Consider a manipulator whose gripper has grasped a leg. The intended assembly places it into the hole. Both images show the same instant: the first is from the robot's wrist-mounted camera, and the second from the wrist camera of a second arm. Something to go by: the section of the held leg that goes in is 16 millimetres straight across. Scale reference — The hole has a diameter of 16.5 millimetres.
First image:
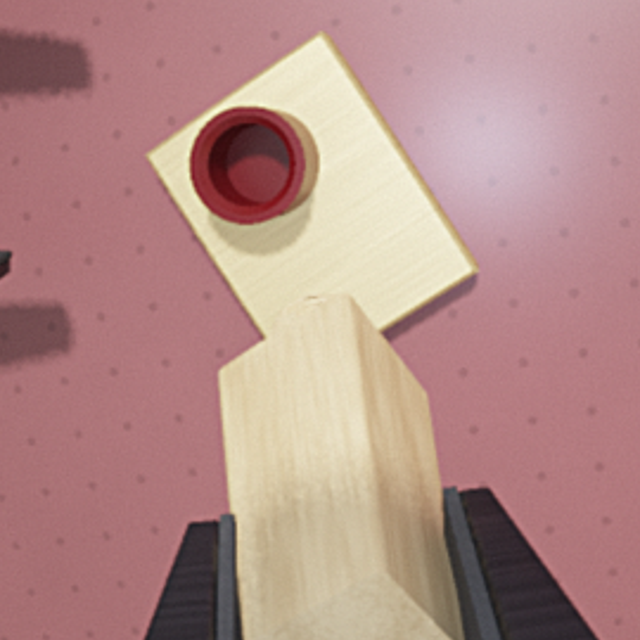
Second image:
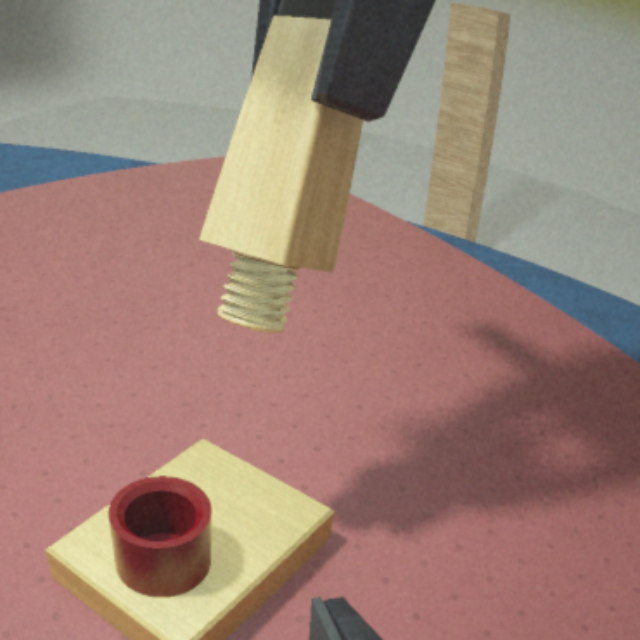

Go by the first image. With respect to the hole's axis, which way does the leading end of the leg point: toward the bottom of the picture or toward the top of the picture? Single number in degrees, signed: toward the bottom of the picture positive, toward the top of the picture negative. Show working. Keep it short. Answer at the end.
Leading end at [318, 335]
50 mm back along its center line: [343, 538]
If it were straight, that would be at [242, 423]
The difference has a component of 122.4 px toward the bottom of the picture
At about 8.3 px/mm, that's 122.4 / 8.3 = 14.7 mm
Its rear end leans asin(14.7 / 50) = 17° that way, so its leading end points toward the top of the picture
Final answer: -17
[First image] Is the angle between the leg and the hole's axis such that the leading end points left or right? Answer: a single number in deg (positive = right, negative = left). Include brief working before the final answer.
Leading end at [318, 335]
50 mm back along its center line: [343, 538]
If it were straight, that would be at [242, 423]
The difference has a component of 91.0 px right
At about 8.66 px/mm, that's 91.0 / 8.66 = 10.5 mm
Its rear end leans asin(10.5 / 50) = 12° that way, so its leading end points left
Final answer: -12
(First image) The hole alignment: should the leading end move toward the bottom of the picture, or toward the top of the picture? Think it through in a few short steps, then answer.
Leading end at [318, 335], hole at [246, 165]
Gap along the axis ≈ 33.1 mm
Pushed straight in, it lands at [347, 302]
Its miss has a component of 137.8 px toward the bottom of the picture
Scale that way ≈ 5.17 px/mm
Offset = 137.8 / 5.17 = 26.7 mm
Final answer: Up
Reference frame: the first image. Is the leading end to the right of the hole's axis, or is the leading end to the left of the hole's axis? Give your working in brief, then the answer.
Leading end at [318, 335], hole at [246, 165]
Gap along the axis ≈ 33.1 mm
Pushed straight in, it lands at [347, 302]
Its miss has a component of 99.8 px right
Scale that way ≈ 5.1 px/mm
Offset = 99.8 / 5.1 = 19.6 mm
Final answer: Right
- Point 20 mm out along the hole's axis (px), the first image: [218, 167]
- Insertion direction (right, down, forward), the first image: [0.08, -0.21, 0.97]
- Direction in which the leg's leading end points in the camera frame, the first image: [-0.13, -0.49, 0.86]
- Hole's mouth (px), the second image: [159, 510]
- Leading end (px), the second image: [250, 323]
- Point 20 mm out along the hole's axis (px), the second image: [155, 439]
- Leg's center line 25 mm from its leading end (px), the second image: [278, 216]
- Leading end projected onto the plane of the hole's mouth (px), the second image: [245, 438]
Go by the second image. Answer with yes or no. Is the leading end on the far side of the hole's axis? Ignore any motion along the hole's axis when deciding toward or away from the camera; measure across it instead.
Yes
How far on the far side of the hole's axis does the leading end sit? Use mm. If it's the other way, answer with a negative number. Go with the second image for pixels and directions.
26.2
